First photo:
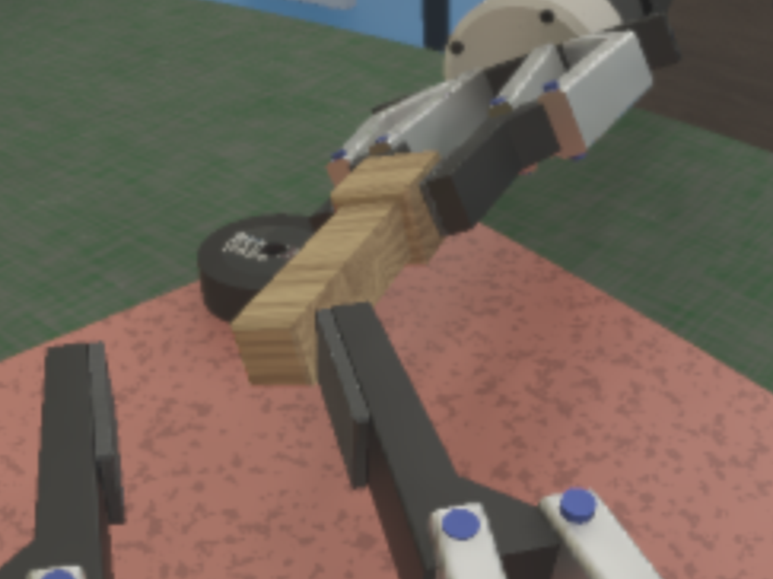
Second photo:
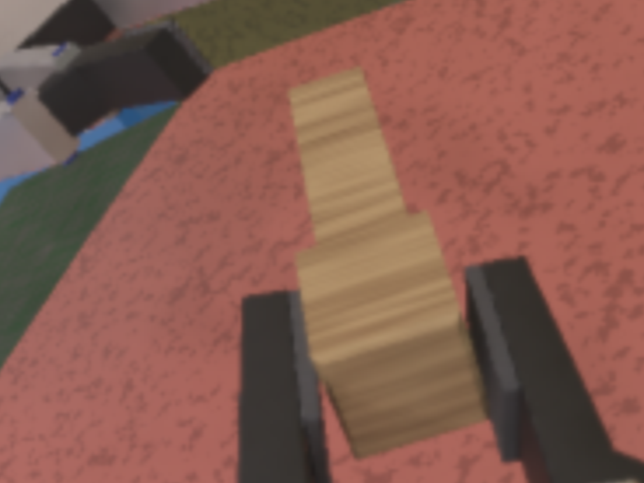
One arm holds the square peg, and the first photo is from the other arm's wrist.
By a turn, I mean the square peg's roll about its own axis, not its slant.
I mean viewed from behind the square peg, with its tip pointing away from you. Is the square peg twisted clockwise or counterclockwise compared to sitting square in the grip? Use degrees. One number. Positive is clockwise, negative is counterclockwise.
-11

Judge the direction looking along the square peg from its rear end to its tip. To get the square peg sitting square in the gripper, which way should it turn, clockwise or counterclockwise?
Clockwise

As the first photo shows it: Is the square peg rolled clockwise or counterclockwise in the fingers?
Clockwise

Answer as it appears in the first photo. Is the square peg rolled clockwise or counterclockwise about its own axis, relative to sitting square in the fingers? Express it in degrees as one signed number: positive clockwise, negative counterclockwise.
11
